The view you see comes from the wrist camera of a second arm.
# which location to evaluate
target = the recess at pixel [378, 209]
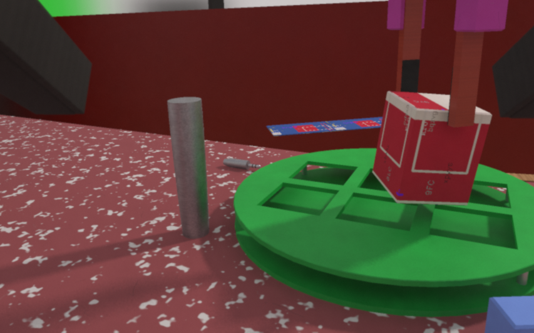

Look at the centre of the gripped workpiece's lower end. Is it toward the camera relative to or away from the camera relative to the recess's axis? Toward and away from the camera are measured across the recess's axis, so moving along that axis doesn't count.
Away
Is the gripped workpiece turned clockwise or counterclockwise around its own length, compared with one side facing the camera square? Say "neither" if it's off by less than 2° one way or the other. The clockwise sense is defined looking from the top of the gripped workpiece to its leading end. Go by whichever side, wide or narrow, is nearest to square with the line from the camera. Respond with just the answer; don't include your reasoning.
Counterclockwise
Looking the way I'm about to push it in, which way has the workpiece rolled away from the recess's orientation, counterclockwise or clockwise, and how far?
Counterclockwise, 31°.
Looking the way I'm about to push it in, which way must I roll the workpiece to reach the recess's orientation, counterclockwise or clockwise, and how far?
Clockwise, 31°.
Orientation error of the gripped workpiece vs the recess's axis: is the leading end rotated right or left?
Left
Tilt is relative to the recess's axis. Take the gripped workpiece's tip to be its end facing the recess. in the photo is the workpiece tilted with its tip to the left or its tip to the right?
left
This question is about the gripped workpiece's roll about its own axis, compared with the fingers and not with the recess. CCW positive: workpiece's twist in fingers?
-10°
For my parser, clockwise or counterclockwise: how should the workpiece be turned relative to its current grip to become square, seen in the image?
counterclockwise
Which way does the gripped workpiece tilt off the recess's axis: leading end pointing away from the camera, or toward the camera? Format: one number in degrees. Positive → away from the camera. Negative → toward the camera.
+1
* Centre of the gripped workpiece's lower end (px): x=416, y=188
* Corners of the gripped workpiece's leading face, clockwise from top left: x=373, y=173, x=432, y=176, x=464, y=205, x=397, y=203
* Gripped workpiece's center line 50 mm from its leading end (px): x=432, y=116
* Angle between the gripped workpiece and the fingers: 8°
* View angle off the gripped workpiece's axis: 68°
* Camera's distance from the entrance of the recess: 29.7 cm
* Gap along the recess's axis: 14.3 mm
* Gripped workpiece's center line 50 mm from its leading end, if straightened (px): x=421, y=114
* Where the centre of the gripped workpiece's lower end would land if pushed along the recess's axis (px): x=414, y=208
